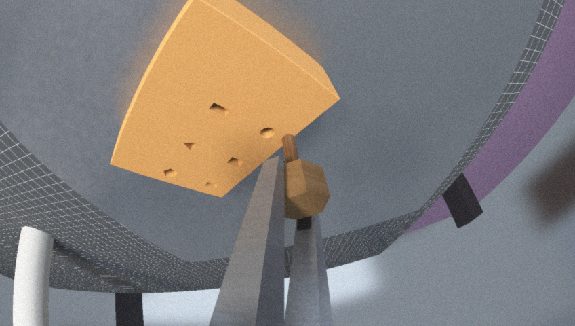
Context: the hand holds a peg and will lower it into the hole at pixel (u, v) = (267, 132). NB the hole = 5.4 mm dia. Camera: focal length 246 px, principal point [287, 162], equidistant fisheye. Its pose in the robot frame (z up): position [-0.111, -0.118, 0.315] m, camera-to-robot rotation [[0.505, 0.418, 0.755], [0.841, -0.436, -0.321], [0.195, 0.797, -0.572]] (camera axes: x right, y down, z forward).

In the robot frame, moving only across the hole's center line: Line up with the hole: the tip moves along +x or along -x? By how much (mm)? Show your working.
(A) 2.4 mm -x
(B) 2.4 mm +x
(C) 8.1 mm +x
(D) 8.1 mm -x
Move right ≈ -7.4 mm, along [0.41, 0.91, 0.00]
Move farther from the camera ≈ 6.0 mm, along [0.91, -0.41, 0.00]
x: -7.4 × 0.41 + 6.0 × 0.91 = 2.4 mm
=> B

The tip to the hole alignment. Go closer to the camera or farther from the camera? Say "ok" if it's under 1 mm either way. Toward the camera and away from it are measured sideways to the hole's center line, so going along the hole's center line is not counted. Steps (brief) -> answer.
Tip at [288, 138], hole at [267, 132]
Gap along the axis ≈ 10.9 mm
Pushed straight in, it lands at [282, 118]
Its miss has a component of 10.3 px closer to the camera
Scale that way ≈ 1.72 px/mm
Offset = 10.3 / 1.72 = 6.0 mm
=> farther

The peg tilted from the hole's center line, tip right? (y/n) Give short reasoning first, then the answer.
Tip at [288, 138]
20 mm back along its center line: [296, 184]
If it were straight, that would be at [300, 185]
The difference has a component of 3.5 px left
At about 3.15 px/mm, that's 3.5 / 3.15 = 1.1 mm
Its back end leans asin(1.1 / 20) = 3° that way, so its tip points right
=> yes

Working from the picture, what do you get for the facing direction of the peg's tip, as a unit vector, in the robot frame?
[0.07, 0.03, -1.00]

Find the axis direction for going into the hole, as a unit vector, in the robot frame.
[0.00, 0.00, -1.00]

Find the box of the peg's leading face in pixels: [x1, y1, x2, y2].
[281, 134, 294, 143]

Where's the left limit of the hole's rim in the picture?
[261, 134]

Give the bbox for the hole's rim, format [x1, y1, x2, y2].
[260, 128, 273, 137]

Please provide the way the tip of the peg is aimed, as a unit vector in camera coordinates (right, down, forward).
[-0.13, -0.78, 0.62]

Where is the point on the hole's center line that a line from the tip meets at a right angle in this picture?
[271, 153]
